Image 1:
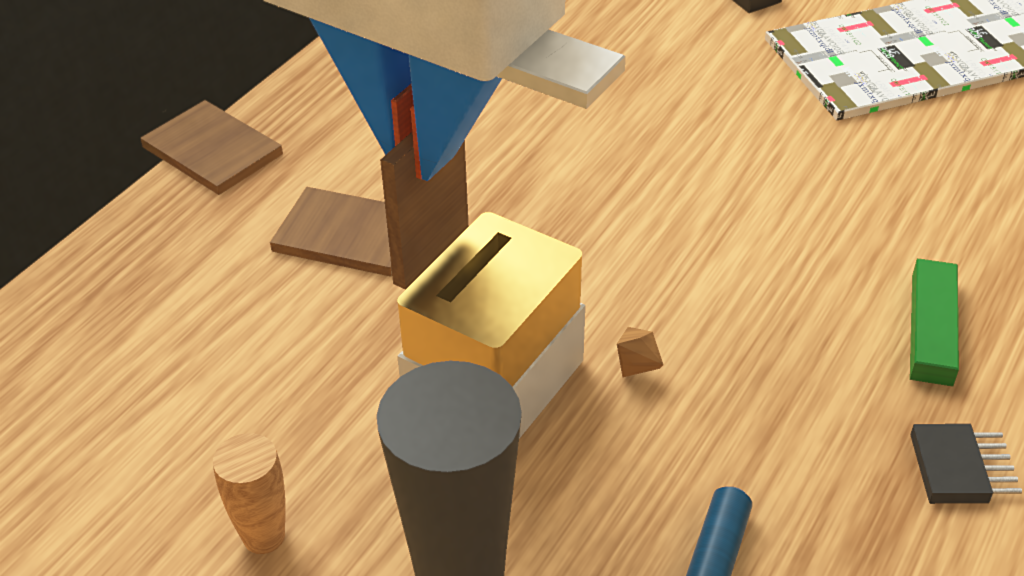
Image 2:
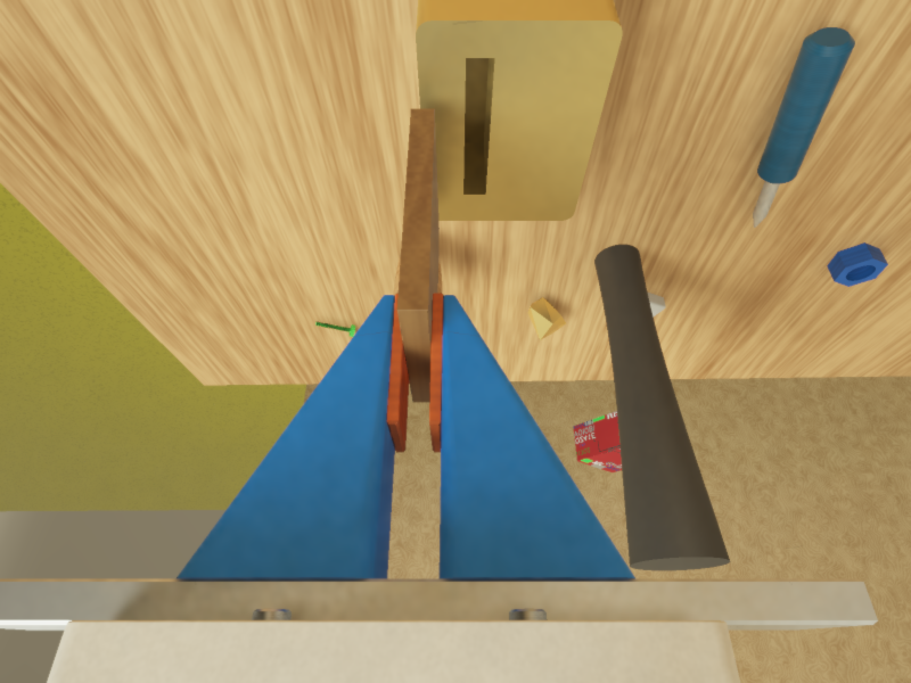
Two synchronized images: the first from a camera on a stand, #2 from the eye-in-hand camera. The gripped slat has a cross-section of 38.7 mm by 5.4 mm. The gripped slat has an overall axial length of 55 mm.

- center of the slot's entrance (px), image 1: [474, 266]
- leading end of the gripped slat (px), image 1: [431, 255]
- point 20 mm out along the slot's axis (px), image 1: [473, 223]
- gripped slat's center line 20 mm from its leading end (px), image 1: [428, 212]
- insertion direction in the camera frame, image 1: [0.01, 0.72, 0.69]
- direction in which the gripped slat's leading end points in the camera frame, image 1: [0.01, 0.72, 0.69]
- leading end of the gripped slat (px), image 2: [426, 175]
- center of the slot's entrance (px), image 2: [477, 135]
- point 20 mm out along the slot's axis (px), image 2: [478, 192]
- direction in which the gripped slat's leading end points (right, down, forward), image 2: [0.00, -0.86, 0.51]
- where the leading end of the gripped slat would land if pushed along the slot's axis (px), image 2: [427, 161]
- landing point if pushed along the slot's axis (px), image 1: [432, 266]
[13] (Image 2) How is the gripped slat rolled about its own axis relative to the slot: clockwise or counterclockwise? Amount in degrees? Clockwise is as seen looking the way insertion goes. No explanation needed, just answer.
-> 0°
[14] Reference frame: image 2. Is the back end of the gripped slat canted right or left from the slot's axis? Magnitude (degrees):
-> 0°
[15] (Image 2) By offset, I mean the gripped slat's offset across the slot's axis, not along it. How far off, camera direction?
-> 8.2 mm too far from the camera.
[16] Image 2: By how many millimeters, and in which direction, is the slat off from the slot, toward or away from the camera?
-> 8.2 mm away from the camera
